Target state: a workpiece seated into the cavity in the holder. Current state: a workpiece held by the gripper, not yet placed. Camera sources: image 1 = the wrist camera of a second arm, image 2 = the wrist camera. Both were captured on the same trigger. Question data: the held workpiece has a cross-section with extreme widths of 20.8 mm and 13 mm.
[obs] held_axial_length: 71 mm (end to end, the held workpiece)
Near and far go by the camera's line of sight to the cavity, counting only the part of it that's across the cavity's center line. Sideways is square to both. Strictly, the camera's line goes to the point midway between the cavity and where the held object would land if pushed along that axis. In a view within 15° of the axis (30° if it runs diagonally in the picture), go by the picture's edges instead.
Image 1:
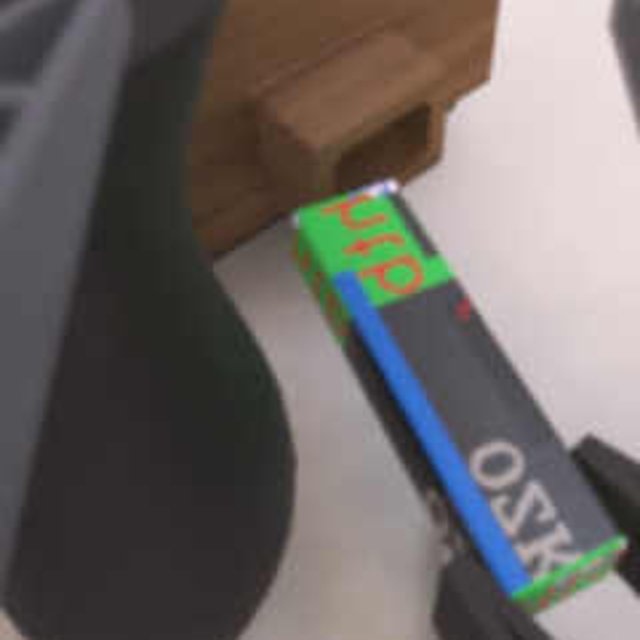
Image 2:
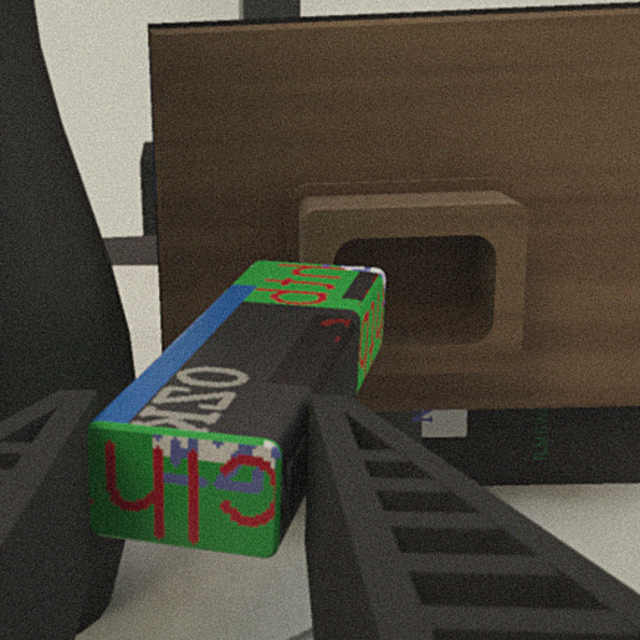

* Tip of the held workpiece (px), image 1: (341, 216)
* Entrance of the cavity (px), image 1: (383, 157)
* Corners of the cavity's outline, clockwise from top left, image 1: (333, 157), (432, 95), (427, 157), (333, 219)
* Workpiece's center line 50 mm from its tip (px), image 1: (482, 456)
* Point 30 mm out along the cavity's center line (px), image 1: (496, 251)
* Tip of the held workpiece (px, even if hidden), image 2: (316, 304)
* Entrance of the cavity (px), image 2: (413, 292)
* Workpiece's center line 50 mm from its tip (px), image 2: (233, 418)
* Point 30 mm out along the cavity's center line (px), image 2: (443, 336)
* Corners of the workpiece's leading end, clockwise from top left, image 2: (254, 262), (383, 270), (379, 347), (253, 337)
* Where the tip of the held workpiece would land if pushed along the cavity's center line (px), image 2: (314, 297)
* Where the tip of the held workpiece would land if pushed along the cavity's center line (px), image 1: (321, 198)

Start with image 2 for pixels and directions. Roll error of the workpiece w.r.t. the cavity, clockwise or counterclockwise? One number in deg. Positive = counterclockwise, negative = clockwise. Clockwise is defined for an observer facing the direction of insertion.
-2

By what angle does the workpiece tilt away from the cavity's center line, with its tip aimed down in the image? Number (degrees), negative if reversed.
-4

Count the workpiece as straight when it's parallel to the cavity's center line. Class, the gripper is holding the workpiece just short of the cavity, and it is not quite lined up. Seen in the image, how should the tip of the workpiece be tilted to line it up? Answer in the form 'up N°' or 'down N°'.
down 4°

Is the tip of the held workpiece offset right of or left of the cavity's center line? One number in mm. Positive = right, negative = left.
-15.6

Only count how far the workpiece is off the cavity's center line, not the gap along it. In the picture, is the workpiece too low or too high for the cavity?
It's too low in the picture.

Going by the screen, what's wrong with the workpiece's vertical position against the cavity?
It's low

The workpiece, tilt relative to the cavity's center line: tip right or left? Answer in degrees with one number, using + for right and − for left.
14

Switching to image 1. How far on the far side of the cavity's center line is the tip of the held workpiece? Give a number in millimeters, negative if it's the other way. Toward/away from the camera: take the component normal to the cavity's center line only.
-7.7

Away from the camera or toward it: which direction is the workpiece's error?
Toward the camera.

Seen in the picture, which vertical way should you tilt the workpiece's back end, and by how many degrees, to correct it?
Up, 14°

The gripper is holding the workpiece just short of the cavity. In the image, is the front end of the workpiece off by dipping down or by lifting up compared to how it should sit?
up
